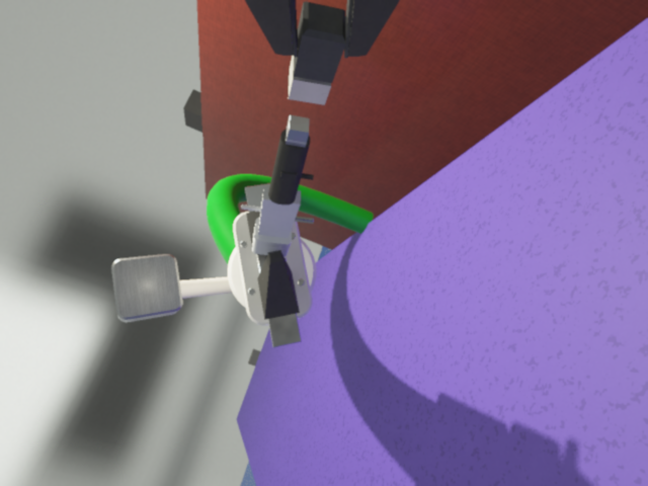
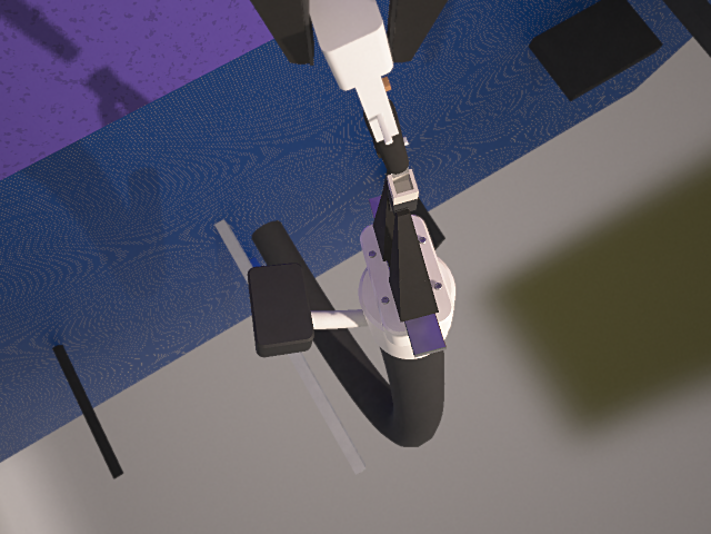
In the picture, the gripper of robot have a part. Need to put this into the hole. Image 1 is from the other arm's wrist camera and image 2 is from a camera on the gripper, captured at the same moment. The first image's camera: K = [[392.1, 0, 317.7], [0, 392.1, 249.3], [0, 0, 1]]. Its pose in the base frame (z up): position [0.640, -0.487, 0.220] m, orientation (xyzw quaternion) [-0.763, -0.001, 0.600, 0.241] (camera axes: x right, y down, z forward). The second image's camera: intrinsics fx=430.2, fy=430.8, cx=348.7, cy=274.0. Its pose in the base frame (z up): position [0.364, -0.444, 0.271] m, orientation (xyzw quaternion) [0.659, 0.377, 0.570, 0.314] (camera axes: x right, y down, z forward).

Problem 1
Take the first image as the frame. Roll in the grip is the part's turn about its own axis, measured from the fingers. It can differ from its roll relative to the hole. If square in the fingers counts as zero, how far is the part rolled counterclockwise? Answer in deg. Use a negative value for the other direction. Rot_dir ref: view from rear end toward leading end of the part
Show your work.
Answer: Across its leading end, its midline runs from (289, 121) to (309, 125)
Square in the fingers, that would run from (289, 124) to (308, 123)
So it's rolled about 16° counterclockwise
Final answer: 16

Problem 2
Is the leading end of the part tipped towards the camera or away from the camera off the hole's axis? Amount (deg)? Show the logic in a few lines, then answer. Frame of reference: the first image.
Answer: Leading end at (299, 123)
50 mm back along its center line: (279, 205)
If it were straight, that would be at (280, 190)
The difference has a component of 15.1 px towards the camera
At about 1.99 px/mm, that's 15.1 / 1.99 = 7.6 mm
Its rear end leans asin(7.6 / 50) = 9° that way, so its leading end points away from the camera
Final answer: away, 9°

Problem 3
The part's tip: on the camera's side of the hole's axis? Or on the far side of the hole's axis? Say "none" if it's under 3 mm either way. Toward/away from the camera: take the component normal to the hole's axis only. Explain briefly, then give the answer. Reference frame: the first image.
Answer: The first image: leading end at (299, 123), hole at (306, 87)
The second image: leading end at (398, 168), hole at (402, 183)
Let g be the gap along the axis, d the offset away from the first image's camera, and s the offset to the right in the first image
s ≈ 0.7 mm
In the first image it looks 11.7 mm out along the axis: 0.67 g - 0.74 d = 11.7
In the second image it looks 5.9 mm out along the axis: 0.39 g + 0.45 d + 0.8 s = 5.9
Solving: g = 15.6 mm, d = -1.7 mm
Final answer: none

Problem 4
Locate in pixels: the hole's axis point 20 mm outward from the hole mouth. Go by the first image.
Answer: (296, 127)

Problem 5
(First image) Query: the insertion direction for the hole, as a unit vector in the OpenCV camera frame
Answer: [0.22, -0.31, -0.92]

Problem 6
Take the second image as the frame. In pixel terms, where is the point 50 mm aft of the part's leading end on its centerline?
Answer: (374, 100)

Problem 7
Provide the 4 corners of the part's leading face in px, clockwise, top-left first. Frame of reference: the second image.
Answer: (388, 163), (404, 157), (409, 172), (393, 179)

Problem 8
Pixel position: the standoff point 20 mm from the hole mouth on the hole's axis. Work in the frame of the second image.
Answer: (403, 162)

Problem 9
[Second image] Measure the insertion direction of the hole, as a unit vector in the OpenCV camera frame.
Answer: [0.10, 0.20, 0.98]

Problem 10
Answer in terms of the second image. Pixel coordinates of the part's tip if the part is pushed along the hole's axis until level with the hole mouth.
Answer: (398, 183)

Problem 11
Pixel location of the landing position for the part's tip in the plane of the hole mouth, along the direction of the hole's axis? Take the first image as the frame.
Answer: (308, 92)

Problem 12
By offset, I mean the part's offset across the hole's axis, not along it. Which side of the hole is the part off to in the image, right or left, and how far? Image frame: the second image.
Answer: Left, 1.9 mm

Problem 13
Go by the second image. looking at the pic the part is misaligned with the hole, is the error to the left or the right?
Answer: to the left
